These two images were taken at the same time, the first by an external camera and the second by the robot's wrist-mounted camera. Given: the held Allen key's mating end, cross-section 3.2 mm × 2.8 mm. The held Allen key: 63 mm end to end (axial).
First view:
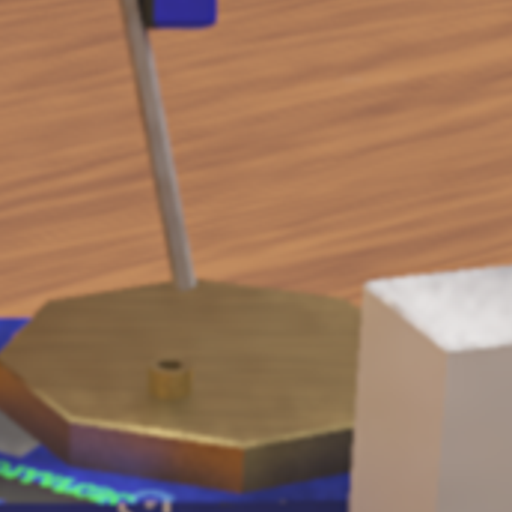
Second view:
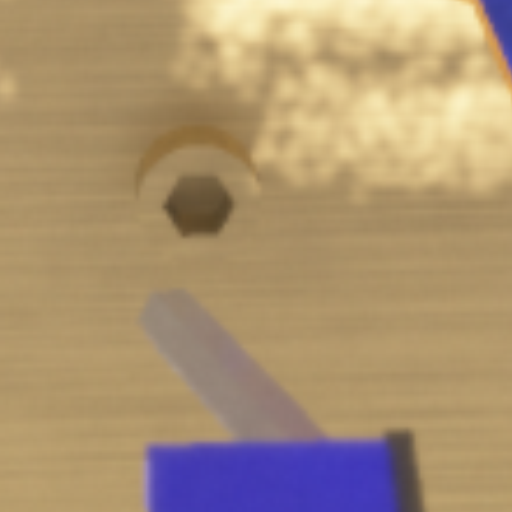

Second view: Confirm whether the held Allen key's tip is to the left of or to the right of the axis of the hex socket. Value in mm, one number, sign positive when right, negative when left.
-2
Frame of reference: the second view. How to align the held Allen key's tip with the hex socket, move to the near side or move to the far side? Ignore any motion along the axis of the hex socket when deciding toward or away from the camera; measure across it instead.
near side
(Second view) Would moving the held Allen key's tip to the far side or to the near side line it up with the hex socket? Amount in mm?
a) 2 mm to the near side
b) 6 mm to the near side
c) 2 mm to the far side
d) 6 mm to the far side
a
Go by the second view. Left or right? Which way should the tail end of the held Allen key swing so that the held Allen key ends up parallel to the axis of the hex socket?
left
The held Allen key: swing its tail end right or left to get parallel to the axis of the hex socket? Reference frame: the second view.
left
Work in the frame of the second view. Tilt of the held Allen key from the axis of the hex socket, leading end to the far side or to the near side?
far side
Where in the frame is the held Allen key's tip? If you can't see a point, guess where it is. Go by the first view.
(185, 287)
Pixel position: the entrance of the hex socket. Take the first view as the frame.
(170, 364)
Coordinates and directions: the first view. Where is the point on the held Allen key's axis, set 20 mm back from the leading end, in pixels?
(160, 156)
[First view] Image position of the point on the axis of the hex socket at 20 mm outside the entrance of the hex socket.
(175, 230)
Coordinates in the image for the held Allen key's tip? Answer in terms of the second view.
(168, 316)
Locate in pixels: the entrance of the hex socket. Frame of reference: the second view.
(199, 205)
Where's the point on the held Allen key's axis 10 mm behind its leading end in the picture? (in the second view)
(222, 374)
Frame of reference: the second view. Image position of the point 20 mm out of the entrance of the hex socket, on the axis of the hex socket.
(215, 332)
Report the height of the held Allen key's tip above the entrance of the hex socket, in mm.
11
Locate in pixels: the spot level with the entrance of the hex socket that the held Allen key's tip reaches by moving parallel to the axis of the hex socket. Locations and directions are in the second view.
(162, 249)
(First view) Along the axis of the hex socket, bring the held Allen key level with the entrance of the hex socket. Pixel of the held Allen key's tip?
(182, 358)
